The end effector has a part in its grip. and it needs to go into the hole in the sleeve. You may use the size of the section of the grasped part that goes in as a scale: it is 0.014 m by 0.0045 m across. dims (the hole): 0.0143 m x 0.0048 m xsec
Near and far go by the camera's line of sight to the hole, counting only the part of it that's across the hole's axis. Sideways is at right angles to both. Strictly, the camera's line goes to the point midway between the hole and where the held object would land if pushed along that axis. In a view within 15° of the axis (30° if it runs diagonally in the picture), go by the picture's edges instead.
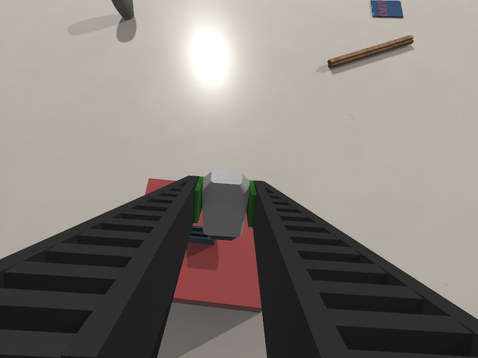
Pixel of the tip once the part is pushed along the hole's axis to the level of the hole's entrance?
[225, 245]

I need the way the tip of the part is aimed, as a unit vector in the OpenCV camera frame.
[-0.07, 0.58, 0.81]

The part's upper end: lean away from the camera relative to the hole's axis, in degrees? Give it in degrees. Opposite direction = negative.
8

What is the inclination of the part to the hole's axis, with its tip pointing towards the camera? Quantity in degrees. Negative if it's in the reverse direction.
8

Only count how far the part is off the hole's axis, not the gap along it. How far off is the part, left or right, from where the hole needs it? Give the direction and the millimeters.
10.6 mm right

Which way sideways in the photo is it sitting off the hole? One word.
right

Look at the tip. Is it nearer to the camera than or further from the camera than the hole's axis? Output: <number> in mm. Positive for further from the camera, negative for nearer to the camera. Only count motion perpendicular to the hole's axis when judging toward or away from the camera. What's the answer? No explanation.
-12.8

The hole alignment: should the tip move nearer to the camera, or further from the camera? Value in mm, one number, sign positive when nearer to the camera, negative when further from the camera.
-12.8

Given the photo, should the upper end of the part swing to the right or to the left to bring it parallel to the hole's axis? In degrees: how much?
Left, 10 degrees

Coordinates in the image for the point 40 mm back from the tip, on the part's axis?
[225, 191]

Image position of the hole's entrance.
[198, 232]

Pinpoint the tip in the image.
[222, 235]

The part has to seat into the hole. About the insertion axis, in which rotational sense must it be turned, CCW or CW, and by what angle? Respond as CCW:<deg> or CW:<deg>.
CW:4

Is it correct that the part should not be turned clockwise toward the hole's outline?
No

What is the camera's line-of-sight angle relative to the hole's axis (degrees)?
18 degrees

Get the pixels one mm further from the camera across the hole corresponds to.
1.7

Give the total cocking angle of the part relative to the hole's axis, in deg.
12 degrees
